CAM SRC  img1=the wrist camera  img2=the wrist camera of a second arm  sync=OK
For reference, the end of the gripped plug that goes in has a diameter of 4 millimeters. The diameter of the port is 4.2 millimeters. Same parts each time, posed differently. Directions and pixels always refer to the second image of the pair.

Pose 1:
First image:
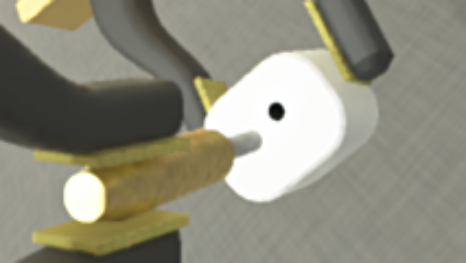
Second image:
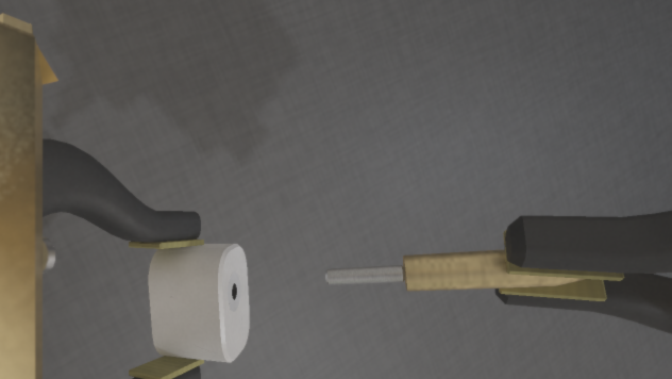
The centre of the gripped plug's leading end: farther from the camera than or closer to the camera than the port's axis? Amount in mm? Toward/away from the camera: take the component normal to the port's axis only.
farther, 4.8 mm
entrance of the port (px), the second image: (234, 291)

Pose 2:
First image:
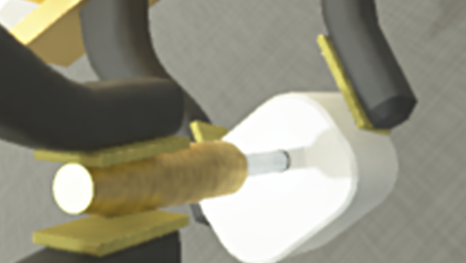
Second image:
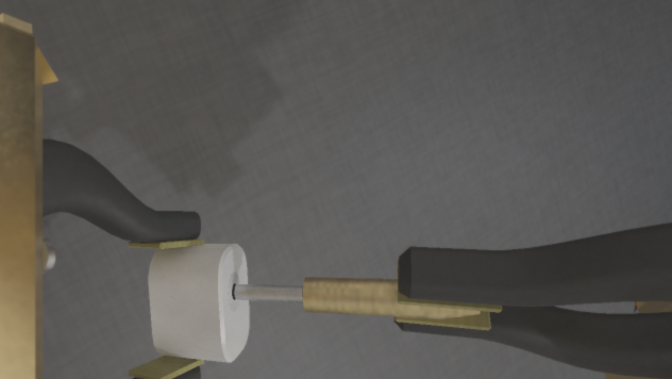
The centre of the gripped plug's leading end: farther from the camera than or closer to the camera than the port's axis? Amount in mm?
0.0 mm
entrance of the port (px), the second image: (234, 291)

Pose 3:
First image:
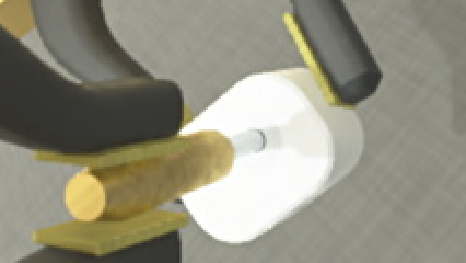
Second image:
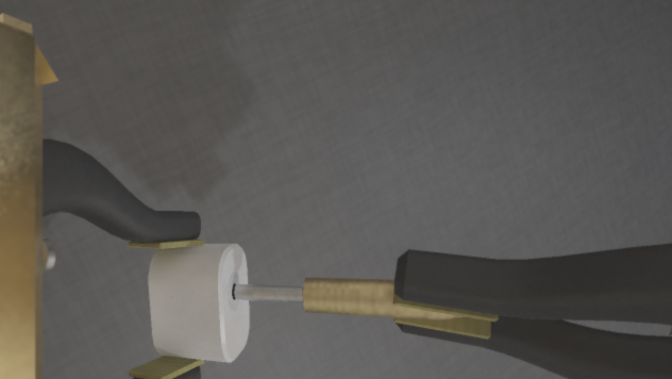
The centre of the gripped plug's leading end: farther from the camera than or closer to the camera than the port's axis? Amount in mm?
0.0 mm
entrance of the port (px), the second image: (234, 291)

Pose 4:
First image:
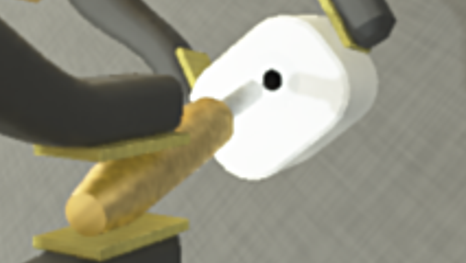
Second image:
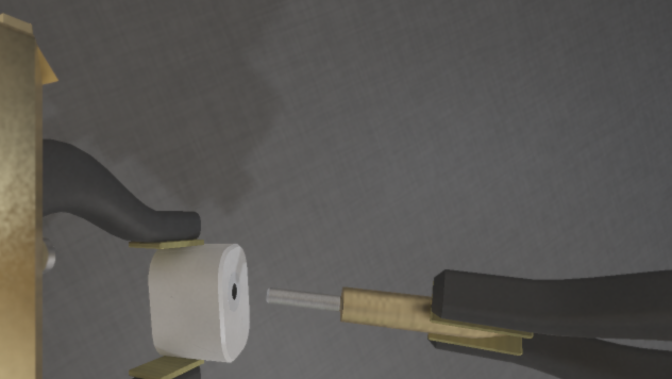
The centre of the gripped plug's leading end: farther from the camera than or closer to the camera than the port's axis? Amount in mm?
farther, 0.9 mm
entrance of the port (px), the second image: (234, 291)

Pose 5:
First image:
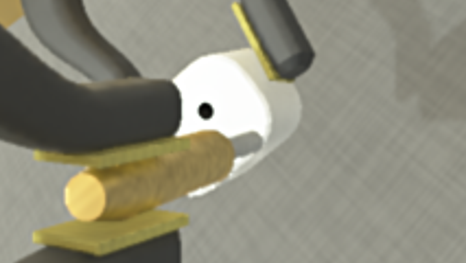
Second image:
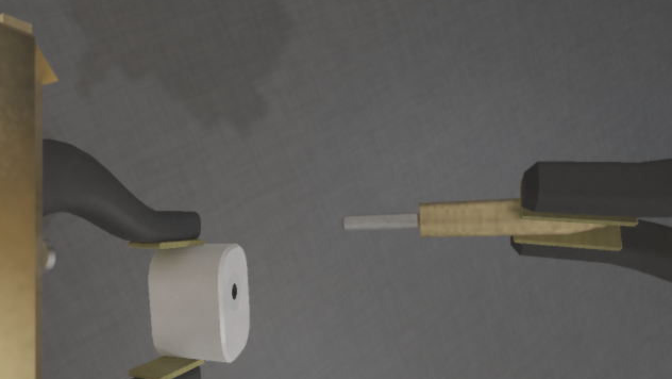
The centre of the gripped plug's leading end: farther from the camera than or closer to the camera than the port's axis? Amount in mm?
farther, 10.2 mm
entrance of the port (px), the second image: (234, 291)
